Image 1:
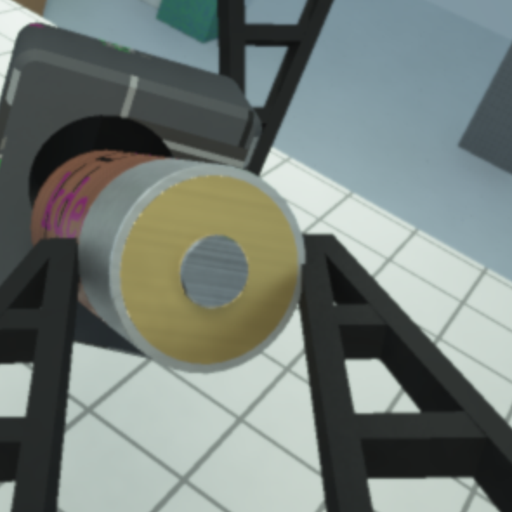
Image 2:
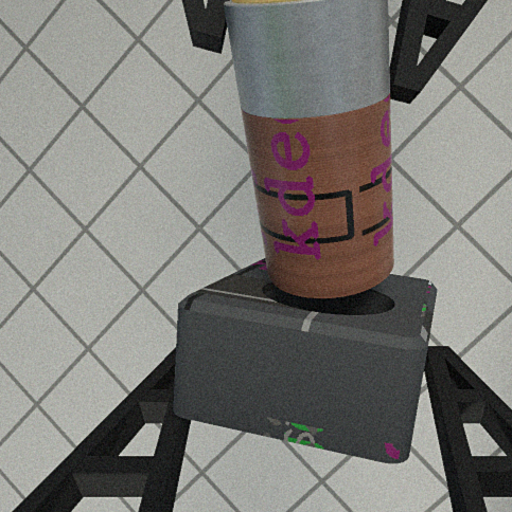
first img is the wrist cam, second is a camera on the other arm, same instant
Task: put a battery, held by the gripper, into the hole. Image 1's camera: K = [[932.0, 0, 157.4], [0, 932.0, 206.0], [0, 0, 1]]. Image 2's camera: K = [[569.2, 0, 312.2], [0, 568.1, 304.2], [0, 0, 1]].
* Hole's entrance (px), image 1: (104, 187)
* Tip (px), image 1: (104, 225)
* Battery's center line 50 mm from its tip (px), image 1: (212, 270)
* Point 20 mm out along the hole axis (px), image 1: (111, 235)
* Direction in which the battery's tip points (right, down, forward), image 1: [-0.32, -0.09, 0.94]
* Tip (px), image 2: (330, 265)
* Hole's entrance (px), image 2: (328, 295)
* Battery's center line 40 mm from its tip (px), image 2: (311, 58)
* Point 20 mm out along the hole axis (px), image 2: (340, 194)
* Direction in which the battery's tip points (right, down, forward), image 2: [0.10, 0.83, 0.55]
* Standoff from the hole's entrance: 5.0 mm
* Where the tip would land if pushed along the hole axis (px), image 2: (327, 289)
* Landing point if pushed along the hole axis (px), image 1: (103, 213)
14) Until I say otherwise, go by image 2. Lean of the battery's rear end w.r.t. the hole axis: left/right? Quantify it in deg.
Left, 10°
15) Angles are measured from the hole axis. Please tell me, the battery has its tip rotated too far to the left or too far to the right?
Too far to the right.
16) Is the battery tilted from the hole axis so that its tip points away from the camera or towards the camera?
Away
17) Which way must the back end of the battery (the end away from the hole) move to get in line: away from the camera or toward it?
Away from the camera
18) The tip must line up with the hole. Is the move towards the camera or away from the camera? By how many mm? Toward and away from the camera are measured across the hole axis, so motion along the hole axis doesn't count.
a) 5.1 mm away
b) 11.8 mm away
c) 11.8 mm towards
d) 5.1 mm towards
d
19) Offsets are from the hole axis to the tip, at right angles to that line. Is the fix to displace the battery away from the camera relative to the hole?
No
